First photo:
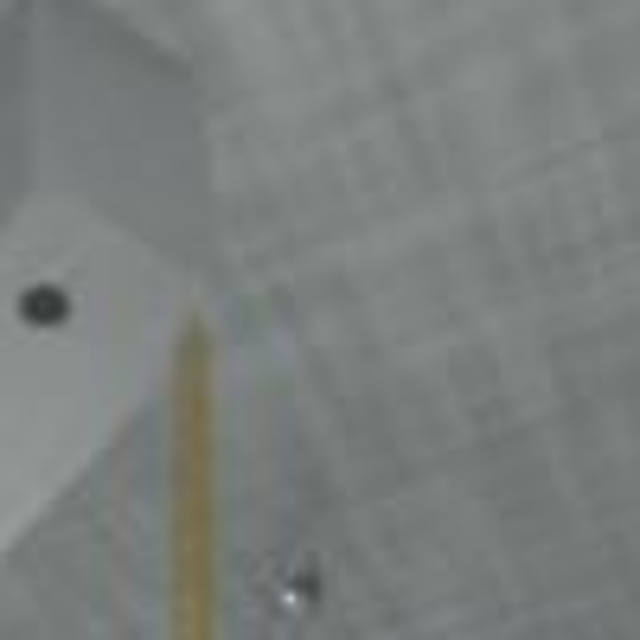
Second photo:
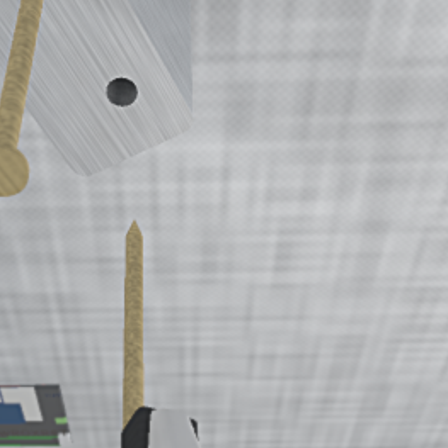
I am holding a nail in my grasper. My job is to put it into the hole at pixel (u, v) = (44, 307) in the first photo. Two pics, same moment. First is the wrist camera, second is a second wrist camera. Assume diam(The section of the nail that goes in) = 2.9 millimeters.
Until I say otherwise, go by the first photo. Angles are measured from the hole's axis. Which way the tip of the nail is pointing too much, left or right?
It points too much to the right.

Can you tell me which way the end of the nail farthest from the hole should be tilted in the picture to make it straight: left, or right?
Right

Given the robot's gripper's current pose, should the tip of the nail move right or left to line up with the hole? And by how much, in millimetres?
Left, 13.9 mm

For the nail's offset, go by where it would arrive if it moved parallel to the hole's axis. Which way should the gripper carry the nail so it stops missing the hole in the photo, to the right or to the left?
It should carry it to the left.

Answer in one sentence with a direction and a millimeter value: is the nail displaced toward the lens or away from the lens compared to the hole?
It is displaced 8.5 mm toward the lens.

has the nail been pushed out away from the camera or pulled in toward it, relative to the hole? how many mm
pulled in toward the camera, 8.5 mm
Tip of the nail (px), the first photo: (192, 312)
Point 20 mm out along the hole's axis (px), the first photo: (44, 445)
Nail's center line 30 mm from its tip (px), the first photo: (192, 556)
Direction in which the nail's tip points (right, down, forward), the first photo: [0.00, -0.79, 0.61]
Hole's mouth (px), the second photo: (121, 92)
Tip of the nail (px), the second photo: (134, 220)
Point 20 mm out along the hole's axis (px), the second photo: (116, 170)
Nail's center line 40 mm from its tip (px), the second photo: (133, 400)
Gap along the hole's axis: 12.3 mm
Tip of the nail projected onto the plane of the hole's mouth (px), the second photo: (136, 174)
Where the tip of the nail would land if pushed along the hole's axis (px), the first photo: (184, 230)
